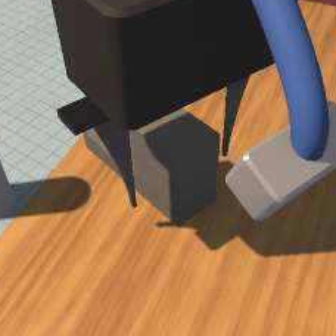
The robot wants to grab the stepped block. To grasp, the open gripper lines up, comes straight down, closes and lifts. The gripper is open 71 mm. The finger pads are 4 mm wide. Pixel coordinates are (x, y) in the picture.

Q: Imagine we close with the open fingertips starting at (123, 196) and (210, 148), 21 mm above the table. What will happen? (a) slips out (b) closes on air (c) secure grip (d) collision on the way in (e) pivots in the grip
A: c
